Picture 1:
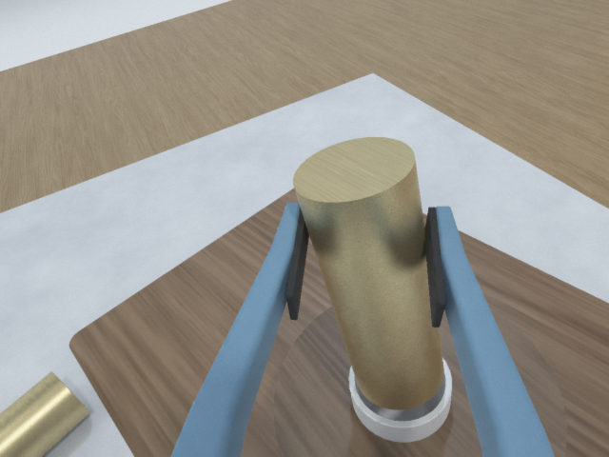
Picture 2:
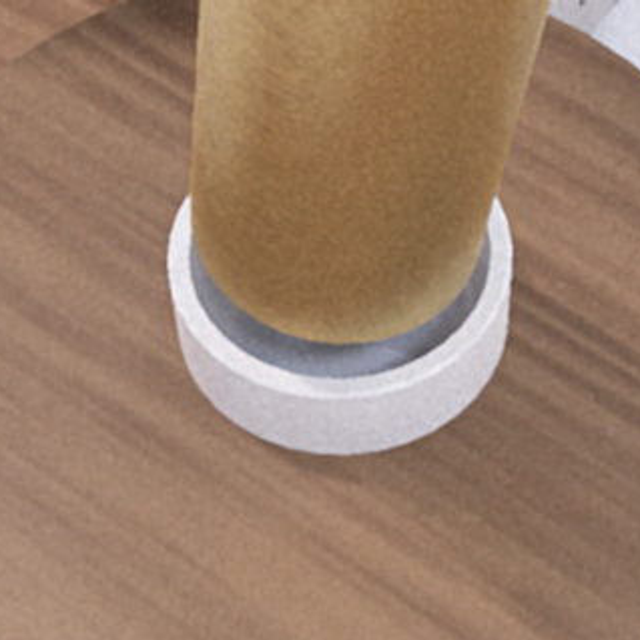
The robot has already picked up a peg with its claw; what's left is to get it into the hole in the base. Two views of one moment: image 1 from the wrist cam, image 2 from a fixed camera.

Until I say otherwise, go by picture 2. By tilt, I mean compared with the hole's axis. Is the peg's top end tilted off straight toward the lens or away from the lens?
Toward the lens, 4 degrees.
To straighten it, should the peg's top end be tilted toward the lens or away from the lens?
Away from the lens, 4 degrees.
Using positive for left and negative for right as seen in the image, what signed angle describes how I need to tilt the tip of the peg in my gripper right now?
-7°
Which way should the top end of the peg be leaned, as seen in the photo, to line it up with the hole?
Left
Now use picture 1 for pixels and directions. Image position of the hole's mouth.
(399, 377)
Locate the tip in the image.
(398, 370)
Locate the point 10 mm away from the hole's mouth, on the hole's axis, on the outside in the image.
(398, 362)
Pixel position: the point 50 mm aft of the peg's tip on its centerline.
(374, 264)
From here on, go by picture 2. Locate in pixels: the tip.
(337, 215)
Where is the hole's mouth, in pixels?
(339, 251)
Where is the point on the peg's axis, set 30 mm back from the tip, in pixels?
(367, 30)
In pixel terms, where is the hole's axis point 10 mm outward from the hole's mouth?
(336, 191)
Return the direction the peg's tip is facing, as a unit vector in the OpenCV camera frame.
[-0.10, 0.40, 0.91]
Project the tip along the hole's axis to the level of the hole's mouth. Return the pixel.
(338, 247)
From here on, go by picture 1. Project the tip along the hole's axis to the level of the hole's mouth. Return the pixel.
(399, 378)
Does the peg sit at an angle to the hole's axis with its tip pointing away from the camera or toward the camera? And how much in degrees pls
Toward, 5°
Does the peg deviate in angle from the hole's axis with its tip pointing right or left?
Right
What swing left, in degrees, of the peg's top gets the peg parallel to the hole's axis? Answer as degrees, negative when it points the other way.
-6
